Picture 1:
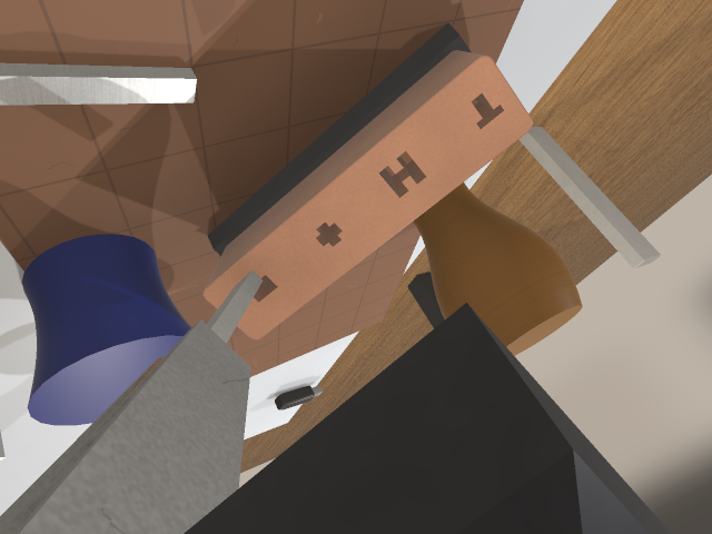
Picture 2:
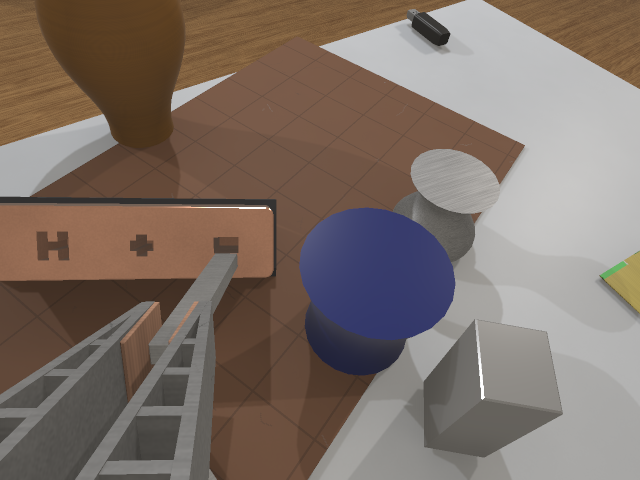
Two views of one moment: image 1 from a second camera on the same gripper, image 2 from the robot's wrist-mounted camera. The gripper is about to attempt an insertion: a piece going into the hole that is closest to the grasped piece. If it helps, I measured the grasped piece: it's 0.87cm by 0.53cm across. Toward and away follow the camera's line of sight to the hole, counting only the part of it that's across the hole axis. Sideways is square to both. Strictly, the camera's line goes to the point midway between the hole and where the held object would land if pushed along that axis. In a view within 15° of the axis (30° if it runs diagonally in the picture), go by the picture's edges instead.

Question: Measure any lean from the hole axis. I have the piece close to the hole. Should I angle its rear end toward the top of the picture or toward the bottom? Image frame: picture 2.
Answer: Top

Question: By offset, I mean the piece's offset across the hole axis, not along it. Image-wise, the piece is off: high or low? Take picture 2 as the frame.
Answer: Low

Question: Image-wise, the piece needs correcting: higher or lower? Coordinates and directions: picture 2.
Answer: Higher

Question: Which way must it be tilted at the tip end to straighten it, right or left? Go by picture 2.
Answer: left

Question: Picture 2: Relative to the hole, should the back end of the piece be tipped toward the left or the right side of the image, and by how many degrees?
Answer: Toward the right side, 7 degrees

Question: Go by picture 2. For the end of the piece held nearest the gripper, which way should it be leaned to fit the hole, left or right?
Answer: right
